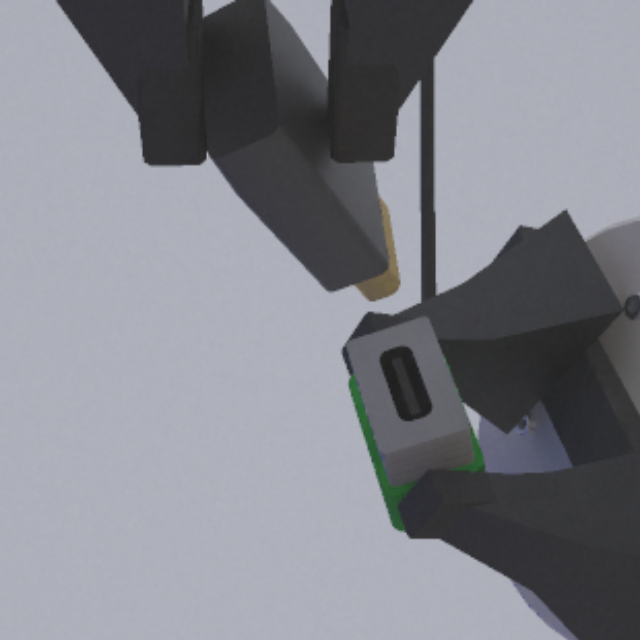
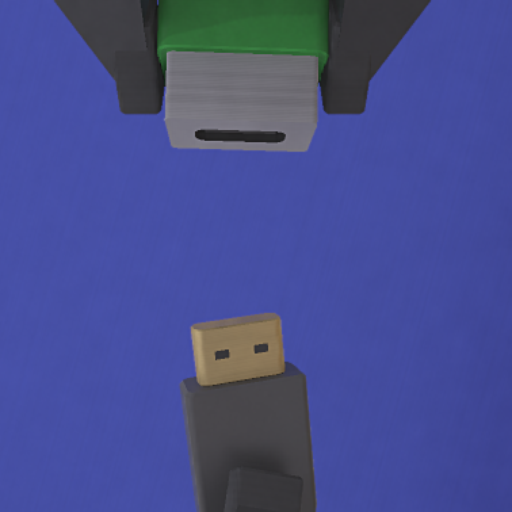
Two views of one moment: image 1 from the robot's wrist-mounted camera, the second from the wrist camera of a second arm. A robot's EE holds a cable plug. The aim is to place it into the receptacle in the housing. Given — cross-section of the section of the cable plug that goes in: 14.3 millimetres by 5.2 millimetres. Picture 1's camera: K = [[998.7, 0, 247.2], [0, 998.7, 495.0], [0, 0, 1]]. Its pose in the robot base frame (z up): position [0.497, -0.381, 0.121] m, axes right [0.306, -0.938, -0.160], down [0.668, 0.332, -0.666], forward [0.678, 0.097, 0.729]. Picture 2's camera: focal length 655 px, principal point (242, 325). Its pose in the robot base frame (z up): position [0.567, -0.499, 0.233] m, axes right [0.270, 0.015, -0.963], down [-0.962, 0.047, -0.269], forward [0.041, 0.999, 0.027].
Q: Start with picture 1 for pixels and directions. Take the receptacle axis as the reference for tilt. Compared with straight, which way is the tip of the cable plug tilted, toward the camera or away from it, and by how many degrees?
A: Away from the camera, 10°
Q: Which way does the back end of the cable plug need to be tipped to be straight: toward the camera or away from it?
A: The back end needs to be tipped away from the camera.
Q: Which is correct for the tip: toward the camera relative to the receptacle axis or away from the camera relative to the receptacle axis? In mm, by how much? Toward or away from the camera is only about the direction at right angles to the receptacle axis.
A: Away, 0.1 mm
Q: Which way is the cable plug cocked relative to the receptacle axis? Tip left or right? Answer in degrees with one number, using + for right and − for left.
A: 15
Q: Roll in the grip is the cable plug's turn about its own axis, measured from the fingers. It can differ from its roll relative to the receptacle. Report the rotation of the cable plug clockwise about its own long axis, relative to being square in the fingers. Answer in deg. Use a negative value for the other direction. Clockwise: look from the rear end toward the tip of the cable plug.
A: -5
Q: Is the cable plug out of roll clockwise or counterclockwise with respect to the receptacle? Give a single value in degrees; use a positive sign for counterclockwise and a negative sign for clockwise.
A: -10
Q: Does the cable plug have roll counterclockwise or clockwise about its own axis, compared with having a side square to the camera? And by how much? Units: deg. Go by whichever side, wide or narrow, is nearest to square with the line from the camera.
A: Clockwise, 24°
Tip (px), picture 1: (376, 252)
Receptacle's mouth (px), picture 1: (405, 382)
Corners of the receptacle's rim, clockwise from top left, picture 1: (376, 353), (409, 342), (435, 413), (401, 424)
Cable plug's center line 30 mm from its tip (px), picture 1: (274, 121)
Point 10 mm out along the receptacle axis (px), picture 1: (396, 344)
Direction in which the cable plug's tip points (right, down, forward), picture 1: [0.48, 0.27, 0.84]
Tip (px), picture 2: (235, 320)
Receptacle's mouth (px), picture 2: (240, 136)
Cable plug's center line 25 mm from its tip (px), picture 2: (251, 464)
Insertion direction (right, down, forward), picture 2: [0.02, -1.00, 0.05]
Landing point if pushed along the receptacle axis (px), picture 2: (239, 136)
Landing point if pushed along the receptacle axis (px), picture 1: (405, 382)
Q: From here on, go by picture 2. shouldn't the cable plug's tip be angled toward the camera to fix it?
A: no
